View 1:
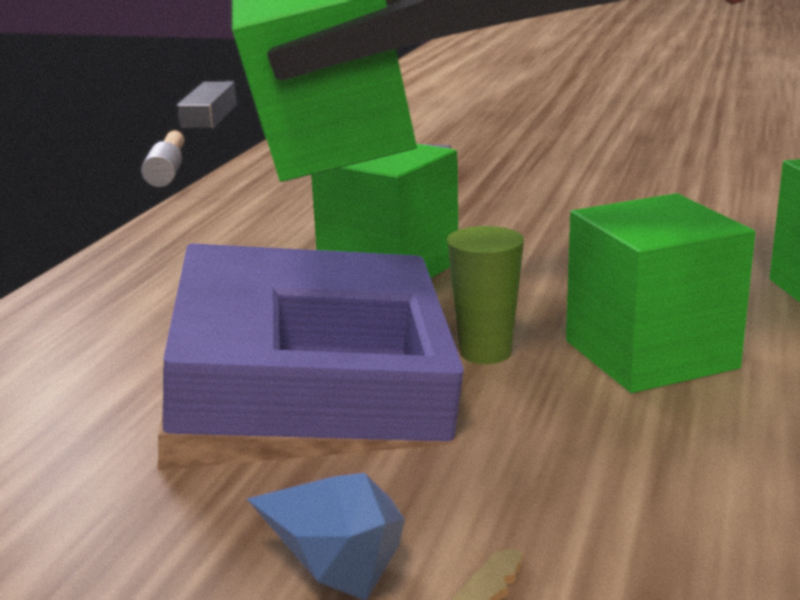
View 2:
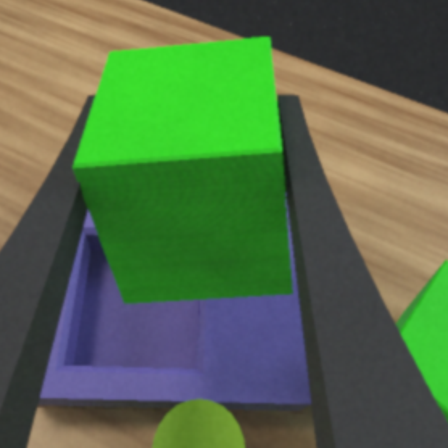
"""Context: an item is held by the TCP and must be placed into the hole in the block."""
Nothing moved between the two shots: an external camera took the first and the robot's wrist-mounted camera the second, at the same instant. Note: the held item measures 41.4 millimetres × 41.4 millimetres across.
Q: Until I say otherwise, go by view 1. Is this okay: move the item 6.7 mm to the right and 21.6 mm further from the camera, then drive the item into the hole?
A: Not yet. That move goes the wrong way. Swing the item's rear end 17° to the right and 13° further from the camera, pivoting on its leading end. Move the item 6.7 mm to the right and 21.6 mm nearer to the camera. Then push it straight in.
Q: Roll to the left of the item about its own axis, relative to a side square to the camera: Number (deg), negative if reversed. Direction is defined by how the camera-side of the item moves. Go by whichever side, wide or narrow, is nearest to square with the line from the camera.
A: 1
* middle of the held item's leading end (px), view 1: (342, 136)
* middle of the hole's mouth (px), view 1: (349, 319)
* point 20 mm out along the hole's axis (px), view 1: (354, 258)
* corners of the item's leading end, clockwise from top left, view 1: (277, 124), (397, 94), (415, 149), (282, 182)
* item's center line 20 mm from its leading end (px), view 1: (327, 76)
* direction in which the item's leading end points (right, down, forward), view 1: [0.20, 0.80, 0.57]
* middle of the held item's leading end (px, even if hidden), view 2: (210, 231)
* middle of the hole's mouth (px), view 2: (137, 296)
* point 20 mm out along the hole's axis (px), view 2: (134, 279)
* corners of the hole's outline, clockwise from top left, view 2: (84, 232), (202, 237), (197, 368), (62, 364)
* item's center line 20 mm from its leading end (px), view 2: (200, 180)
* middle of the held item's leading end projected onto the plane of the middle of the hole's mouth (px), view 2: (202, 284)
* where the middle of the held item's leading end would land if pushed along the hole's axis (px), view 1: (330, 291)
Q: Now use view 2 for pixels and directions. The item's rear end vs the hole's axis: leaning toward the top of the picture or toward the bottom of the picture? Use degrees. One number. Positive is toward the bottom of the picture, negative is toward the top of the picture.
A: -19
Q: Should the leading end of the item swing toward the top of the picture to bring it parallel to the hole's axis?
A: yes
